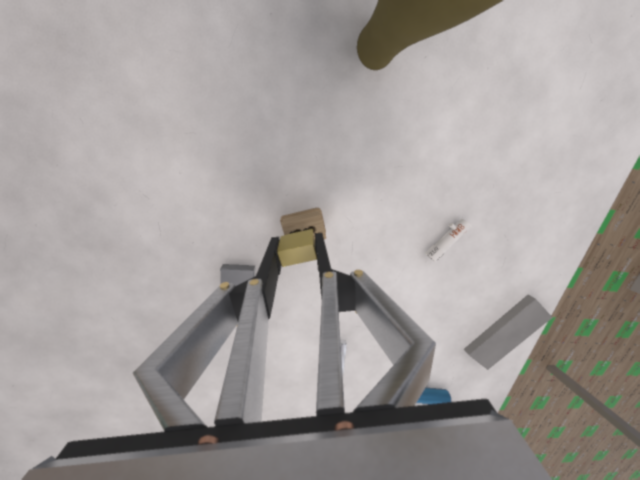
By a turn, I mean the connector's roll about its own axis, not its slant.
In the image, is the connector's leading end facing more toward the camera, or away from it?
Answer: away
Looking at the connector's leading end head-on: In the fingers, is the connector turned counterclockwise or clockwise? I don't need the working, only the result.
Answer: clockwise
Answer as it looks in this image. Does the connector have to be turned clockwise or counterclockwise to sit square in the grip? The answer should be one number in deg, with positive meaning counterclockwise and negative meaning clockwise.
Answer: -8
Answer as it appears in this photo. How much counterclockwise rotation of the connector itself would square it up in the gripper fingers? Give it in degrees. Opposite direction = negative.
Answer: -8
